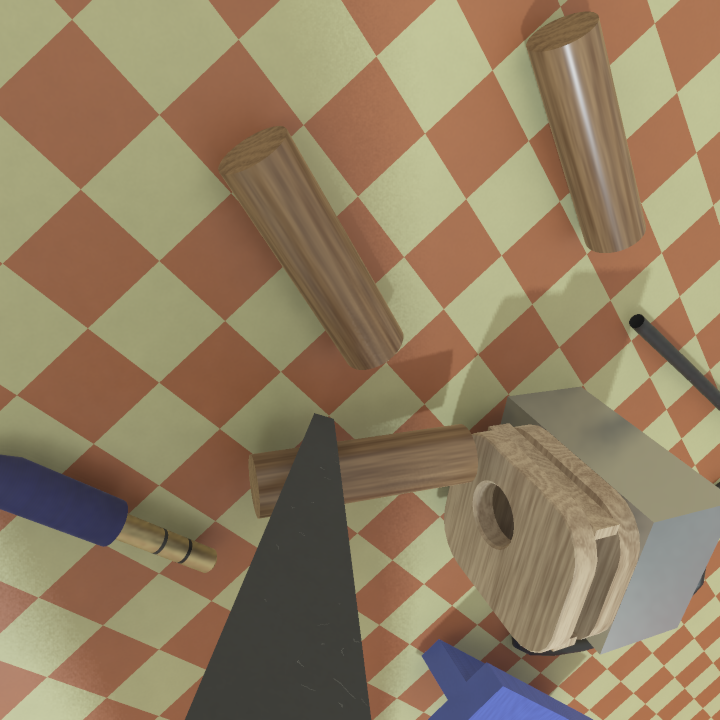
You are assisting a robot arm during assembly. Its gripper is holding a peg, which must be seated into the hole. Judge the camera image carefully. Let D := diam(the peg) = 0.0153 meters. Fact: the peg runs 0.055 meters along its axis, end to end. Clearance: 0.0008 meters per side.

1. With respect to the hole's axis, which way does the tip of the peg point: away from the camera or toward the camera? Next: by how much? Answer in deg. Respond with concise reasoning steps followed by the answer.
If it were straight, the peg would be seen about 58° from end-on
It's seen about 65° from end-on
Its rear end leans 65 - 58 = 7° away from the camera, so its tip points toward the camera
So: Toward, 7°
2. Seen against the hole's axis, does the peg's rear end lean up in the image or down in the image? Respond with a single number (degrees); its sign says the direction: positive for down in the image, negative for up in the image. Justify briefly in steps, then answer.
Tip at (464, 453)
50 mm back along its center line: (275, 482)
If it were straight, that would be at (281, 484)
The difference has a component of 3.8 px up in the image
At about 4.29 px/mm, that's 3.8 / 4.29 = 0.9 mm
Its rear end leans asin(0.9 / 50) = 1° that way, so its tip points down in the image
So: -1
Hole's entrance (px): (492, 514)
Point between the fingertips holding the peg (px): (309, 458)
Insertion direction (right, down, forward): [0.91, -0.09, 0.41]
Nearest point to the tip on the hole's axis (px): (471, 519)
